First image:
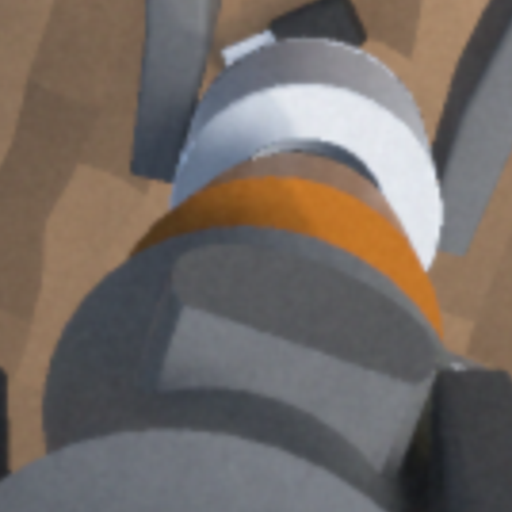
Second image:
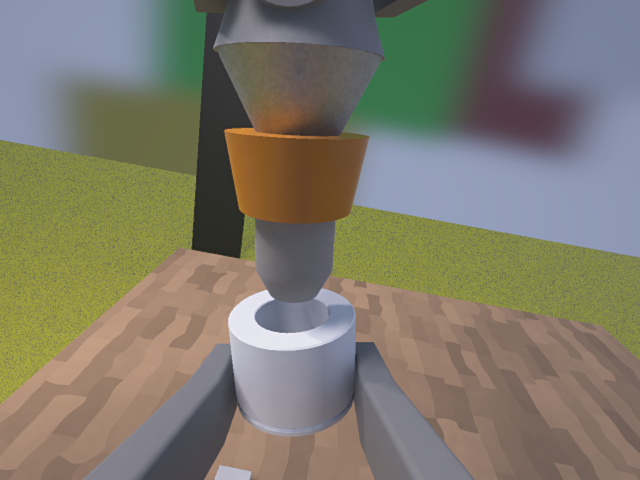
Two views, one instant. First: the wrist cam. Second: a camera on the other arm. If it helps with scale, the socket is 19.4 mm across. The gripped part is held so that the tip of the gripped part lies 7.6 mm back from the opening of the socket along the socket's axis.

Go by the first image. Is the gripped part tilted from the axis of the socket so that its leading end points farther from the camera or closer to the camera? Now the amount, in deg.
0°
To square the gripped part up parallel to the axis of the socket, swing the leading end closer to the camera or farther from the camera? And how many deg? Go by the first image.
0°
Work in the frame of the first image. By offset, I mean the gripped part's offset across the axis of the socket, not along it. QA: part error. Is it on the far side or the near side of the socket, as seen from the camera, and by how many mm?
Near side, 3.5 mm
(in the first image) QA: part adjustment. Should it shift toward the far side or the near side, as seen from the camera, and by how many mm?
Far side, 3.5 mm
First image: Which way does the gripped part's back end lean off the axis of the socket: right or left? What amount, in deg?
Left, 4°
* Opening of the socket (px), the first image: [305, 216]
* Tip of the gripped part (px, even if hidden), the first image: [304, 210]
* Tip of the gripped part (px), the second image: [293, 291]
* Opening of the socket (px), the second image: [292, 312]
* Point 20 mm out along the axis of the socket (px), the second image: [288, 240]
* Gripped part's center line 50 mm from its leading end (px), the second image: [299, 73]
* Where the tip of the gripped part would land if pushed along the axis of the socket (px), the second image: [294, 318]
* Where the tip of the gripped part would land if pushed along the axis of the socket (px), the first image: [305, 189]
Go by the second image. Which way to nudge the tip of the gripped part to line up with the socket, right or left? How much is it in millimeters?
Left, 0.5 mm
